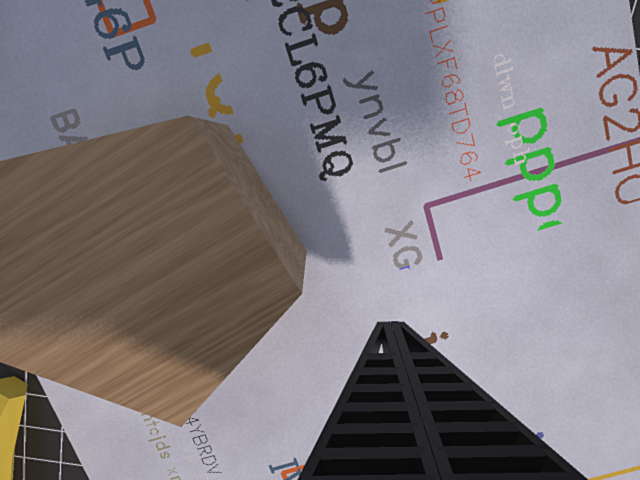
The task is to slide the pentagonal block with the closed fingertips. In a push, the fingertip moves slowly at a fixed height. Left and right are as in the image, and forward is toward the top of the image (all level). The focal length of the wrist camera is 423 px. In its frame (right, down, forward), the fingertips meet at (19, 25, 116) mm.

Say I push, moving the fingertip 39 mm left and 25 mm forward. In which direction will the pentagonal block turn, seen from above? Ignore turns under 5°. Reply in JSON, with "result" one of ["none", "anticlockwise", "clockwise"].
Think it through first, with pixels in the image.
The push goes from (389, 329) to (242, 241).
In the image, it goes mostly left.
The center of mass is at (162, 257).
The push's line passes above the center of mass.
Pushing left, above the center of mass, turns it counterclockwise.
Answer: {"result": "anticlockwise"}

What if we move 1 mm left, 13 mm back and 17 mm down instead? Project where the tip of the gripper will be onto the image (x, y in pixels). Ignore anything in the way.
(375, 345)

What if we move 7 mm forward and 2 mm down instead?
(389, 303)
